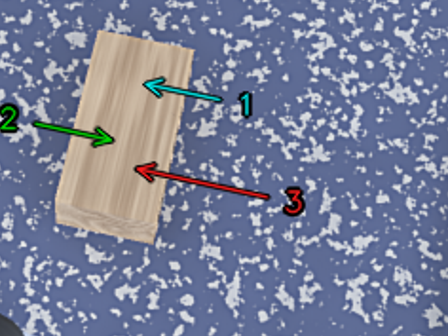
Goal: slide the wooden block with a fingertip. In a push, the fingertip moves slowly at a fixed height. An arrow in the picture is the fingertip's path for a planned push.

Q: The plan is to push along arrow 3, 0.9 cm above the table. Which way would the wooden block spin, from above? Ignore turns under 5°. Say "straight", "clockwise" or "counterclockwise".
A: clockwise
